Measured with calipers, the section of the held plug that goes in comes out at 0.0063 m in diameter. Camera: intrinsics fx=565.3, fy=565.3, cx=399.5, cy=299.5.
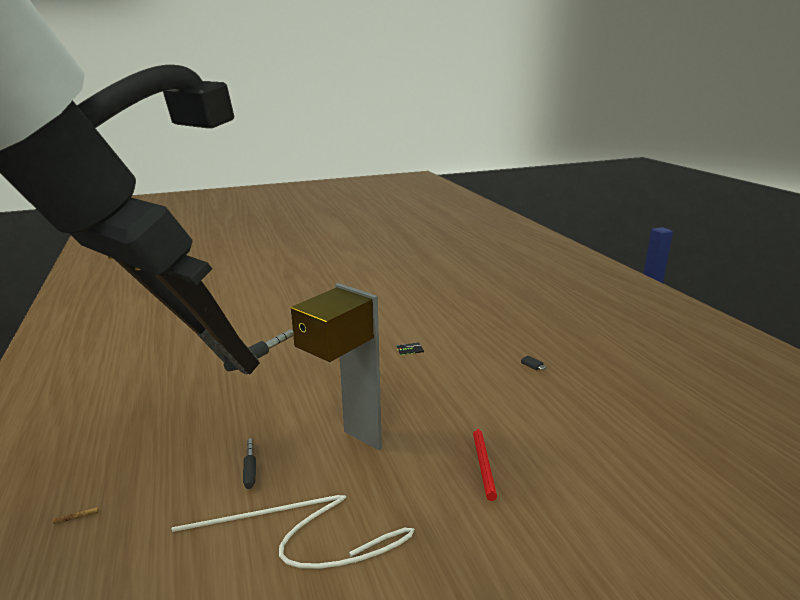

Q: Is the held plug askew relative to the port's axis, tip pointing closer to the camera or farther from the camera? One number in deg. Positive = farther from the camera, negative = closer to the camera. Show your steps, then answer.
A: If it were straight, the held plug would be seen about 56° from end-on
It's seen about 56° from end-on
Its back end leans 56 - 56 = 0°
Final answer: 0

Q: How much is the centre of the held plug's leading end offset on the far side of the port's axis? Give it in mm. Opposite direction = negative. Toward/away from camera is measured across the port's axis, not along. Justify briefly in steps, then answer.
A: Tip at (292, 332), port at (302, 327)
Gap along the axis ≈ 11.4 mm
Pushed straight in, it lands at (302, 327)
Its miss has a component of 0.0 px farther from the camera
Scale that way ≈ 0.68 px/mm
Offset = 0.0 / 0.68 = 0.0 mm
Final answer: 0.0

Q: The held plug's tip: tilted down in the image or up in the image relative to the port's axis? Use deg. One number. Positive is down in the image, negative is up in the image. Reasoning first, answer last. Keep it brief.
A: Tip at (292, 332)
50 mm back along its center line: (243, 358)
If it were straight, that would be at (242, 355)
The difference has a component of 2.5 px down in the image
At about 1.3 px/mm, that's 2.5 / 1.3 = 1.9 mm
Its back end leans asin(1.9 / 50) = 2° that way, so its tip points up in the image
Final answer: -2
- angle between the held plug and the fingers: 63°
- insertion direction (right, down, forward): [0.63, -0.32, 0.70]
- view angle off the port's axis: 55°
